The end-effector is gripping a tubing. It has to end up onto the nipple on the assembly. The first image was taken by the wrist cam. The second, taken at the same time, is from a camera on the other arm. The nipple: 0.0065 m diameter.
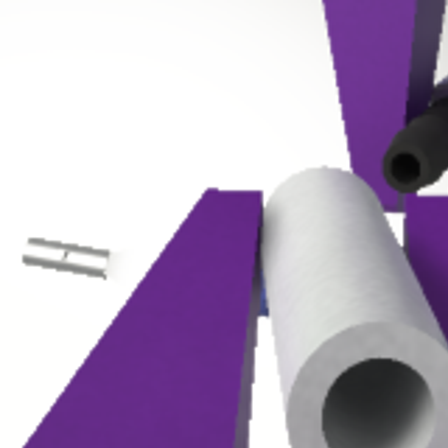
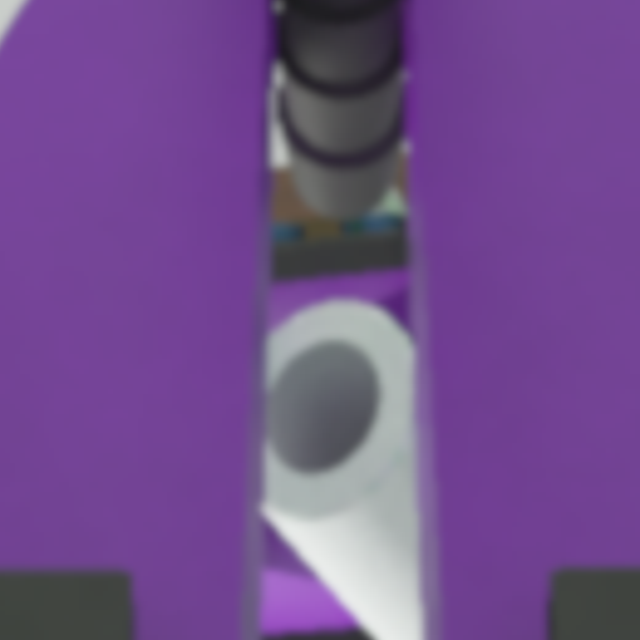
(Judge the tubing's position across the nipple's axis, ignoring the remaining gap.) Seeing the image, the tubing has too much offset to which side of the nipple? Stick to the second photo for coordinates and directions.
The left
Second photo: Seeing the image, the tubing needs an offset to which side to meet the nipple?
The right
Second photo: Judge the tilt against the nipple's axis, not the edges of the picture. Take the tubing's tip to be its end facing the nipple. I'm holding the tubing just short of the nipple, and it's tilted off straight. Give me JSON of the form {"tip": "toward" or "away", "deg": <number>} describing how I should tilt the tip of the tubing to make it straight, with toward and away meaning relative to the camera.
{"tip": "toward", "deg": 2}
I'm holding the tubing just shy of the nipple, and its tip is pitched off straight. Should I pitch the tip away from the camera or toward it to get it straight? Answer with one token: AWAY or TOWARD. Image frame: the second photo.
TOWARD
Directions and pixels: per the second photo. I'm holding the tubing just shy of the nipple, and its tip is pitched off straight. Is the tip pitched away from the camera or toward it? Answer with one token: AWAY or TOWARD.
AWAY
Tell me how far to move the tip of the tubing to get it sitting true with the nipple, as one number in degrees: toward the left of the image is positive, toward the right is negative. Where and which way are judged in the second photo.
-22°
